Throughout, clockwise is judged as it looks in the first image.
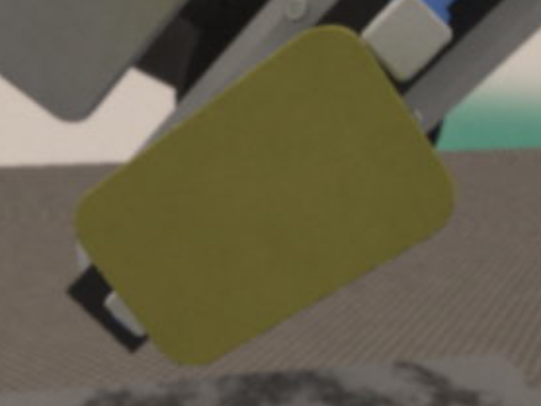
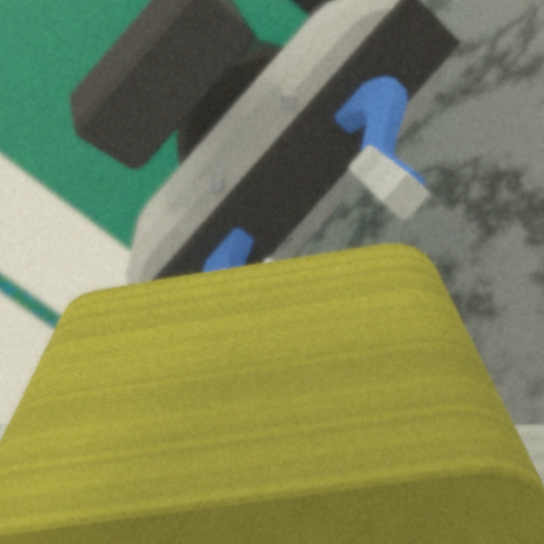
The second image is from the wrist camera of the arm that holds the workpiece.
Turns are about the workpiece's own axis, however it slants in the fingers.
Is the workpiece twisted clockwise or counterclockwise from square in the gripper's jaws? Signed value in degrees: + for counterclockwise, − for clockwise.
-11
